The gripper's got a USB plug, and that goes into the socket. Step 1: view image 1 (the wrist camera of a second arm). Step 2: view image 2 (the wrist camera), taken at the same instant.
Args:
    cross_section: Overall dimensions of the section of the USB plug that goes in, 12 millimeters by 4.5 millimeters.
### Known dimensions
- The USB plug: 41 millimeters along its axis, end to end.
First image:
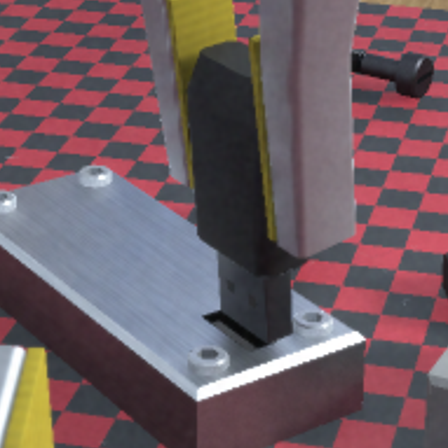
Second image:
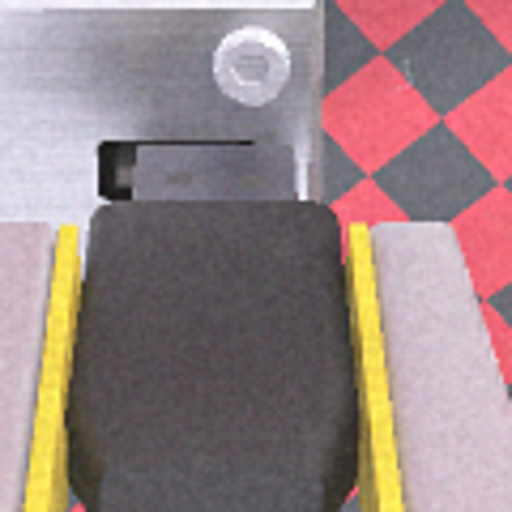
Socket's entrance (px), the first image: (238, 329)
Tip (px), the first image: (256, 322)
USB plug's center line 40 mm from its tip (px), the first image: (242, 64)
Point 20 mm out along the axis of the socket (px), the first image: (239, 204)
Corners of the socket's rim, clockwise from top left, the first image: (200, 316), (228, 307), (278, 342), (249, 352)
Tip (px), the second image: (215, 169)
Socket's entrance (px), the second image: (177, 170)
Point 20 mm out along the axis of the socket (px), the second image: (172, 294)
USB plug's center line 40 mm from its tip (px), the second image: (211, 501)
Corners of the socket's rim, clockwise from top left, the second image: (96, 141), (257, 141), (257, 198), (98, 199)
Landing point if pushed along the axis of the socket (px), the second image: (215, 158)
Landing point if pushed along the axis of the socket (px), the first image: (256, 335)
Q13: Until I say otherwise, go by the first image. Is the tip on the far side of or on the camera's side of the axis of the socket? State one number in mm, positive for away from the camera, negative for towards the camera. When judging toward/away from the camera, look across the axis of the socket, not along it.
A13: -2
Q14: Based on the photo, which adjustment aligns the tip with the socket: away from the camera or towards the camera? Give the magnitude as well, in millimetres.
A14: Away, 2 mm
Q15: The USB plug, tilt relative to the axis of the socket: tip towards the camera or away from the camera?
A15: Away
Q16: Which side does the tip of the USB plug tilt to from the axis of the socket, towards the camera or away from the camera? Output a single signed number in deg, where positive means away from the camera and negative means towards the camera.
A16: +1.7
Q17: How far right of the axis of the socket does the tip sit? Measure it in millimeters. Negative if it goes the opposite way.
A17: +3
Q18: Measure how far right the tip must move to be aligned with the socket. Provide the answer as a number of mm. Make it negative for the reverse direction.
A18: -3
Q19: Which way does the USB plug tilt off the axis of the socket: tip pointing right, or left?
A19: Right
